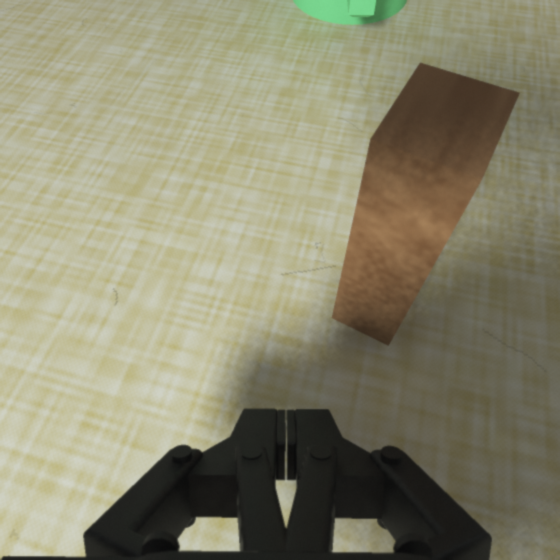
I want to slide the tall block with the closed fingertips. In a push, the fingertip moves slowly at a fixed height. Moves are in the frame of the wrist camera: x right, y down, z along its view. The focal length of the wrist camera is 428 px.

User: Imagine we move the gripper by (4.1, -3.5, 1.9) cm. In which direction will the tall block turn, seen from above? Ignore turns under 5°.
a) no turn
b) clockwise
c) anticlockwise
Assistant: c

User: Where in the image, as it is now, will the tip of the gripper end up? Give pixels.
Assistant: (413, 295)

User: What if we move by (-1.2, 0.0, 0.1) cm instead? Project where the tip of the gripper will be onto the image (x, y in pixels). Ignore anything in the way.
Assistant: (240, 425)
